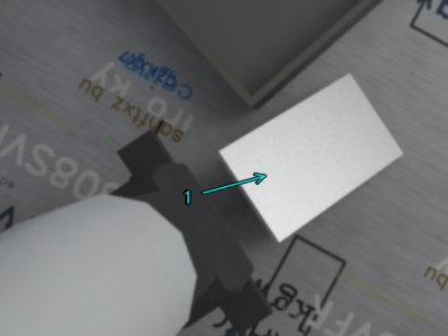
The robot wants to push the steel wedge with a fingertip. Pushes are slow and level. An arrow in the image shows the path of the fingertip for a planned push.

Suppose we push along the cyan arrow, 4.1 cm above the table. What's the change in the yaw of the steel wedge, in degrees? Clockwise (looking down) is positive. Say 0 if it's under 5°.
0
